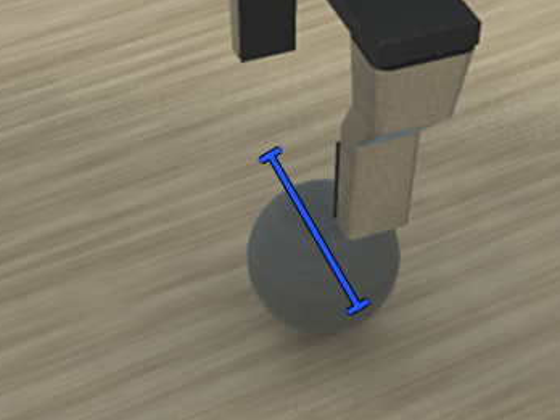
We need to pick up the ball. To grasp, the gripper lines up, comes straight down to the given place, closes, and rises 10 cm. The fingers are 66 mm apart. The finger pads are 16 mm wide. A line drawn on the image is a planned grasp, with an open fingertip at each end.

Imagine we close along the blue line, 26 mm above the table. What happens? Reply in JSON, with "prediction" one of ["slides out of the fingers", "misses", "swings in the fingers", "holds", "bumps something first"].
{"prediction": "holds"}
